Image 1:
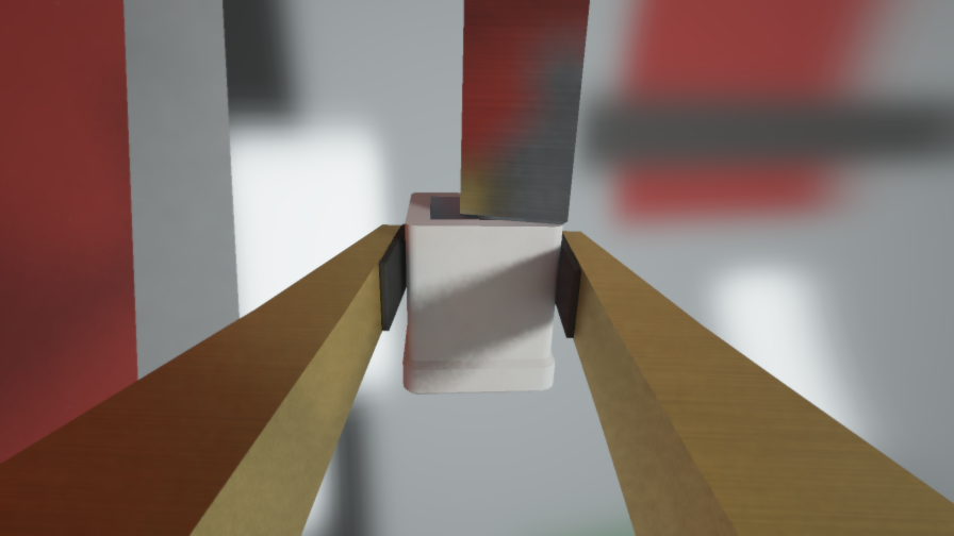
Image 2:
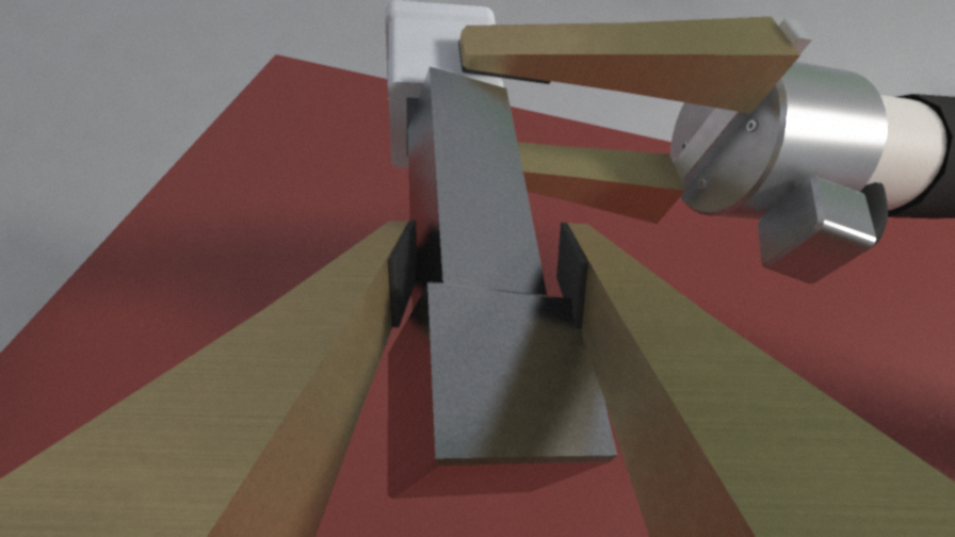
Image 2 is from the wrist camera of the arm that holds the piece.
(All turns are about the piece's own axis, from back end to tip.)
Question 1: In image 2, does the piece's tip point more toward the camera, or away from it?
away

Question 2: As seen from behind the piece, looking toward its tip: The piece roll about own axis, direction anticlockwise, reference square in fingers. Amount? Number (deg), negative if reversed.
-22

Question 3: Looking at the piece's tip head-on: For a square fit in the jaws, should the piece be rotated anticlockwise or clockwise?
clockwise

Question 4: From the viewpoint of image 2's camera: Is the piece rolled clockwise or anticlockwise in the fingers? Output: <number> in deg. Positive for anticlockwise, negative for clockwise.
-22
